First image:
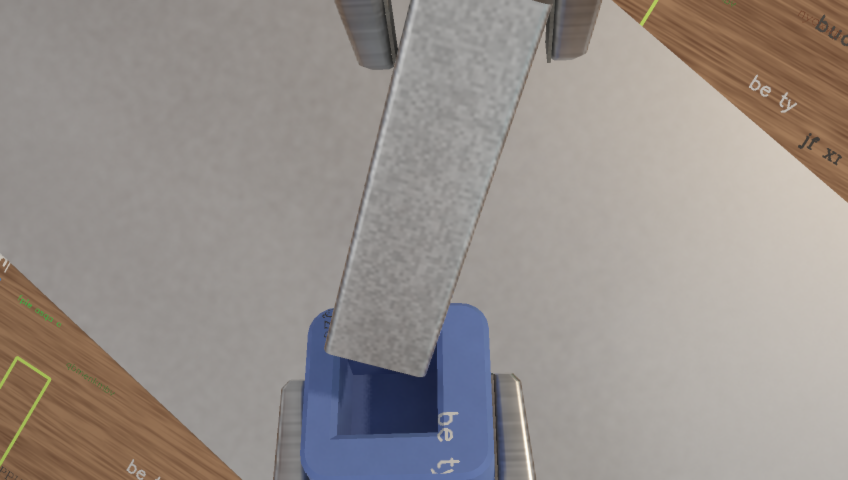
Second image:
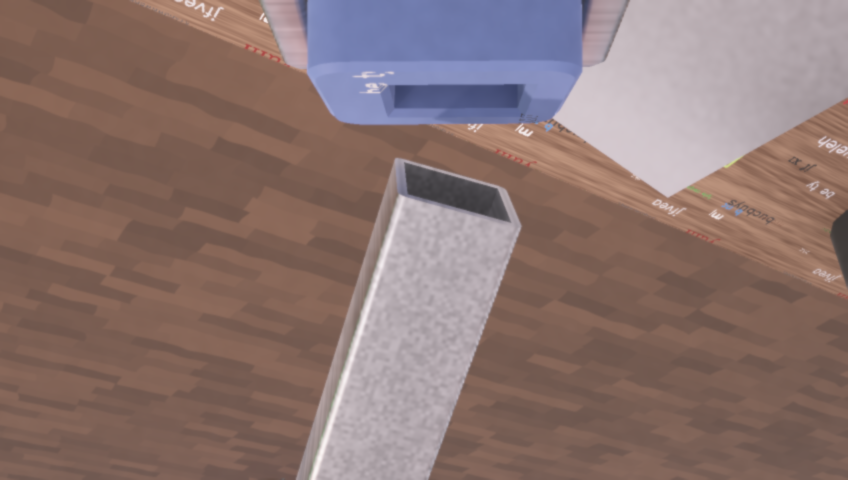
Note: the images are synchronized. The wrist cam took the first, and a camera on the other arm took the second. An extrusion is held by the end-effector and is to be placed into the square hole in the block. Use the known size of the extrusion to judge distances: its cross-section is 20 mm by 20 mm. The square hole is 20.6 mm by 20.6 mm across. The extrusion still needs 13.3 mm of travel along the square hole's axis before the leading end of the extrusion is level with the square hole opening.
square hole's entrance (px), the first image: (387, 383)
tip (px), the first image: (381, 331)
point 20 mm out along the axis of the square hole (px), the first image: (376, 344)
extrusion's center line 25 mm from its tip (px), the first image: (411, 230)
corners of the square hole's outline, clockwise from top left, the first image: (340, 339), (436, 336), (437, 430), (335, 433)
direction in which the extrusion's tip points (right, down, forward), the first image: [-0.24, 0.79, 0.56]
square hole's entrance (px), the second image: (456, 102)
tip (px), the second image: (455, 191)
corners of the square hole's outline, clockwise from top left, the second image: (386, 87), (528, 86), (517, 115), (394, 116)
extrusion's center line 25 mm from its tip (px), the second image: (410, 324)
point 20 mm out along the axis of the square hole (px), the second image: (457, 229)
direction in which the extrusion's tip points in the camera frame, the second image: [0.30, -0.89, -0.34]
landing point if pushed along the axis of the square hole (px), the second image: (455, 109)
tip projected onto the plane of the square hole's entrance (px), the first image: (388, 358)

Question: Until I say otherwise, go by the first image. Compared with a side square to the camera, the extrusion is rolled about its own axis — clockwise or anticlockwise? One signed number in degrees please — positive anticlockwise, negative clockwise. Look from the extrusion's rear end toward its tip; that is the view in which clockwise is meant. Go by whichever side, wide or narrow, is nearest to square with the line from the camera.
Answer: 3

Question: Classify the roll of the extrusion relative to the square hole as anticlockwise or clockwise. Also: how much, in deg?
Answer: 8 degrees clockwise

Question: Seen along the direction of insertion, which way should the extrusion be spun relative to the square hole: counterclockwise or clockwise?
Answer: It should be spun counterclockwise.

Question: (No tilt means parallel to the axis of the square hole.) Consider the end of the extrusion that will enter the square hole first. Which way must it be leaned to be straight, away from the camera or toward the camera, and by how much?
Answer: Away from the camera, 19°

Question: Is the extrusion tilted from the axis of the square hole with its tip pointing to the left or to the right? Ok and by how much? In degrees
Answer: 24 degrees left

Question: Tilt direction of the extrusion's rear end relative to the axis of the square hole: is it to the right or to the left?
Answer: right

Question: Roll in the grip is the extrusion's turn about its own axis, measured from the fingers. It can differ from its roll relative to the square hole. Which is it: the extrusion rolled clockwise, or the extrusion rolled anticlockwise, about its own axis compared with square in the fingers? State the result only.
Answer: clockwise

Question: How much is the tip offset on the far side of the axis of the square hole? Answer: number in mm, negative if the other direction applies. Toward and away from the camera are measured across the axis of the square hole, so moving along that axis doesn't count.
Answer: 5.4

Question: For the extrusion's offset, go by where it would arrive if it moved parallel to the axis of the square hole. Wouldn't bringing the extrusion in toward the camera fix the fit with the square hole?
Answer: Yes

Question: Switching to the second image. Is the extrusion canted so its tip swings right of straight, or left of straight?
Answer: Right

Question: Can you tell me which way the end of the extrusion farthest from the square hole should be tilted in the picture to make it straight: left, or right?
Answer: Right

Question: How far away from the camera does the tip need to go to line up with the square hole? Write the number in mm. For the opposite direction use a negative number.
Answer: -5.6

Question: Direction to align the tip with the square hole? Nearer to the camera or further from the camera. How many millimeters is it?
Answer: 5.6 mm nearer
